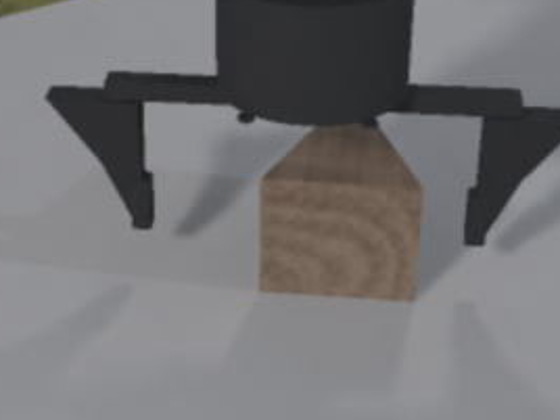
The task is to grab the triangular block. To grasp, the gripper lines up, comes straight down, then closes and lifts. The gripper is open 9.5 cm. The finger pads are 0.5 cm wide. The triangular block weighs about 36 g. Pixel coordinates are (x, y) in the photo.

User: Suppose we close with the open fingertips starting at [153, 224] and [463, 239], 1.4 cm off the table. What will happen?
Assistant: It's held firmly, and lifts cleanly.
